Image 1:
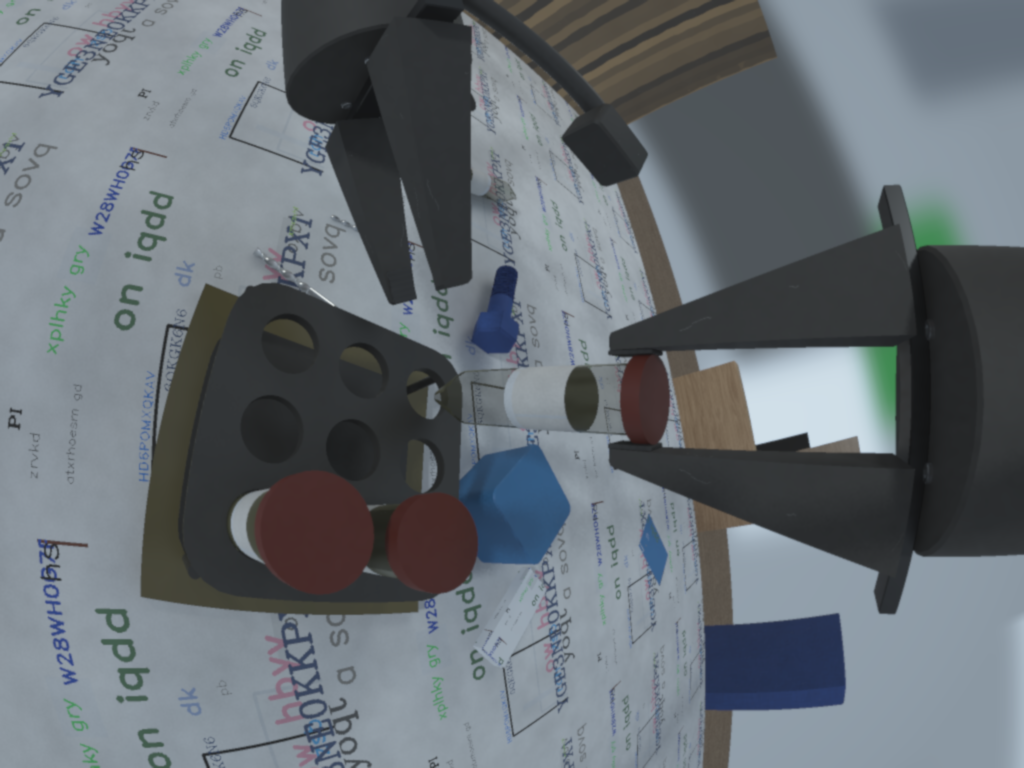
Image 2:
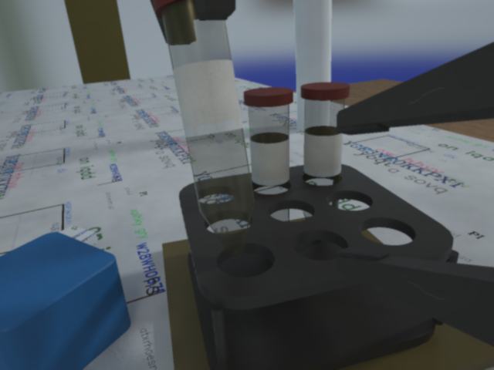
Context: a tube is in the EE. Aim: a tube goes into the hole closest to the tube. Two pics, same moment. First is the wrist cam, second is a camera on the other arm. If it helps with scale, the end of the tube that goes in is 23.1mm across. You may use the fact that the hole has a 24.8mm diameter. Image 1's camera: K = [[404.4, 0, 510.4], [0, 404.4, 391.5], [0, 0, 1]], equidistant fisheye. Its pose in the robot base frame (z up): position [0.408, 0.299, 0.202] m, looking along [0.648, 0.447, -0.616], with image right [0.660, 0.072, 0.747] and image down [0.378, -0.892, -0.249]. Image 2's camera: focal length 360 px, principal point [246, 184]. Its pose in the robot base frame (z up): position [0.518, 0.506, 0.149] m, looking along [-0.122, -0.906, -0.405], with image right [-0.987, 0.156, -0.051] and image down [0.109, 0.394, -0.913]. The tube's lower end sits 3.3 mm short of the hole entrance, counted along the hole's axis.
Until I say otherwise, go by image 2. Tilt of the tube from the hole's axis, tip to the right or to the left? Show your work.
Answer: Tip at [235, 252]
50 mm back along its center line: [214, 135]
If it were straight, that would be at [226, 139]
The difference has a component of 12.6 px to the left
At about 2.6 px/mm, that's 12.6 / 2.6 = 4.8 mm
Its tail end leans asin(4.8 / 50) = 6° that way, so its tip points to the right
Answer: Right
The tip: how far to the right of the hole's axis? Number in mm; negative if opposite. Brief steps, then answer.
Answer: Tip at [235, 252], hole at [245, 258]
Gap along the axis ≈ 3.3 mm
Pushed straight in, it lands at [235, 258]
Its miss has a component of 9.8 px to the left
Scale that way ≈ 2.33 px/mm
Offset = 9.8 / 2.33 = 4.2 mm
Answer: -4.2
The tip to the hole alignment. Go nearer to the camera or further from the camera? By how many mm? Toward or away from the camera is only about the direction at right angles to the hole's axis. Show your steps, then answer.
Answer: Image 2: tip at [235, 252], hole at [245, 258]
Image 1: tip at [438, 396], hole at [428, 393]
Let g be the gap along the axis, d the offset away from image 2's camera, and s the offset to the right in image 2
s ≈ -4.2 mm
In image 2 it looks 3.1 mm out along the axis: 0.81 g + 0.58 d + 0.01 s = 3.1
In image 1 it looks 3.9 mm out along the axis: 0.65 g - 0.54 d - 0.53 s = 3.9
Solving: g = 3.3 mm, d = 0.8 mm
Answer: 0.8 mm nearer
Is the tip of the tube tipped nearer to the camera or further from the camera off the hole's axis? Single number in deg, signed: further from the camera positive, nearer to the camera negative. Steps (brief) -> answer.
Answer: If it were straight, the tube would be seen about 56° from end-on
It's seen about 69° from end-on
Its tail end leans 69 - 56 = 13° further from the camera, so its tip points nearer to the camera
Answer: -13
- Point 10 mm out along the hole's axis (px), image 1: [441, 387]
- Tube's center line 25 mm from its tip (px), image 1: [475, 397]
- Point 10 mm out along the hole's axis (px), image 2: [244, 239]
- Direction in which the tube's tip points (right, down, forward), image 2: [0.16, 0.97, 0.19]
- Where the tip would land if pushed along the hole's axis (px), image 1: [434, 398]
